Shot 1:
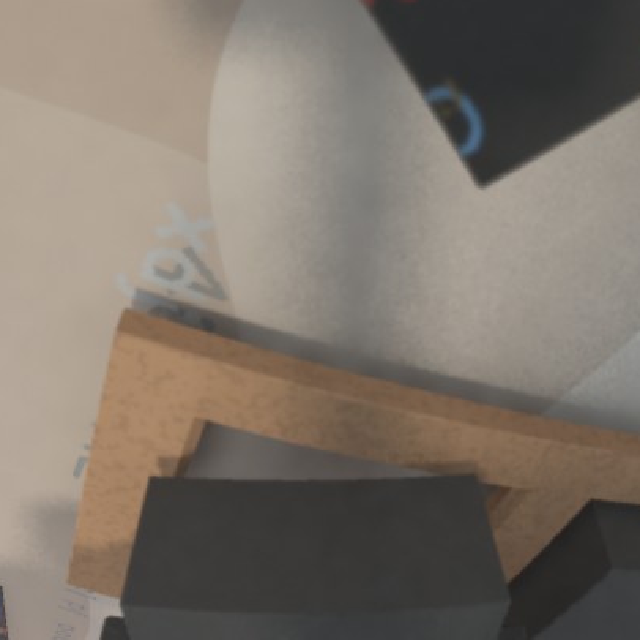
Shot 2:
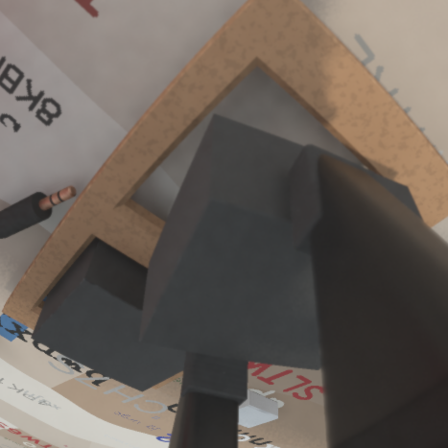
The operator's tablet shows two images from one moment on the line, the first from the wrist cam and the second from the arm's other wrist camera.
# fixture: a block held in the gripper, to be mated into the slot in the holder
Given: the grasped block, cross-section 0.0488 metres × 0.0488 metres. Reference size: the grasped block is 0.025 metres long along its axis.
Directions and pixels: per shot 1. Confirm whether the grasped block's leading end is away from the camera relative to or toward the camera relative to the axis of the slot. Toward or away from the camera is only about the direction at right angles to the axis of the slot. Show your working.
Shot 1: leading end at [311, 573], slot at [313, 553]
Shot 2: leading end at [271, 226], slot at [261, 207]
Let g be the gap along the axis, d the offset away from shot 1's camera, and s the offset to the right in shot 1
s ≈ -0.3 mm
In shot 1 it looks 3.7 mm out along the axis: 0.84 g + 0.54 d = 3.7
In shot 2 it looks 2.5 mm across the axis (right is positive): -0.91 d - 0.42 s = 2.5
Solving: g = 6.1 mm, d = -2.6 mm
=> toward
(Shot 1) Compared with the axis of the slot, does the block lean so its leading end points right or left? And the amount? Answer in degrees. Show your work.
Leading end at [311, 573]
10 mm back along its center line: [312, 621]
If it were straight, that would be at [309, 623]
The difference has a component of 2.5 px right
At about 6.27 px/mm, that's 2.5 / 6.27 = 0.4 mm
Its rear end leans asin(0.4 / 10) = 2° that way, so its leading end points left
=> left, 2°
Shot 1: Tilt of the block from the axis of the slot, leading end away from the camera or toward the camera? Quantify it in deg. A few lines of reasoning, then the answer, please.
If it were straight, the block would be seen about 59° from end-on
It's seen about 54° from end-on
Its rear end leans 59 - 54 = 5° toward the camera, so its leading end points away from the camera
=> away, 5°
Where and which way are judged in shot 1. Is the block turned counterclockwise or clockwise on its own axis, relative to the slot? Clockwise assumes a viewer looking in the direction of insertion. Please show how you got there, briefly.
Across its leading end, its midline runs from [168, 569] to [453, 567]
Matched to the slot, that would run from [170, 542] to [440, 592]
So it's rolled about 19° counterclockwise
=> counterclockwise
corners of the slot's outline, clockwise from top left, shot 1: [204, 428], [515, 495], [389, 631], [146, 584]
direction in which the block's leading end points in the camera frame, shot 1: [0.00, -0.35, 0.94]
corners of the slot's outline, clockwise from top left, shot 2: [257, 69], [401, 205], [263, 298], [121, 209]
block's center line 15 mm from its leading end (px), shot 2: [276, 275]
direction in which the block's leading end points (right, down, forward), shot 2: [-0.07, -0.69, 0.72]
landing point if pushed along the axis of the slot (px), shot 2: [270, 210]
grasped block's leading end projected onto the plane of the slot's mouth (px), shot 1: [312, 545]
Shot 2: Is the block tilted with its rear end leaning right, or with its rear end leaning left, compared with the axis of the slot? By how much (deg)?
right, 4°
